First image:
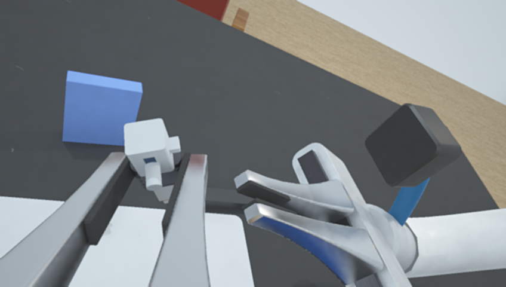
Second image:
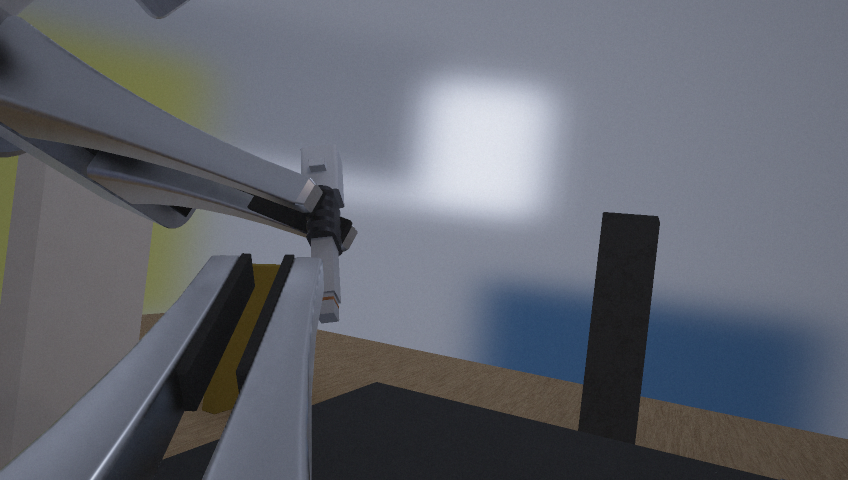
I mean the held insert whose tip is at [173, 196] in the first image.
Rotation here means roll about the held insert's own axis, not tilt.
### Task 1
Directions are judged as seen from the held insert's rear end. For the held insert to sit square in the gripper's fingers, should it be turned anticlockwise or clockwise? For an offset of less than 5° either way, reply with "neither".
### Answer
clockwise
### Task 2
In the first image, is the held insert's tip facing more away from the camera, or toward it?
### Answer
away
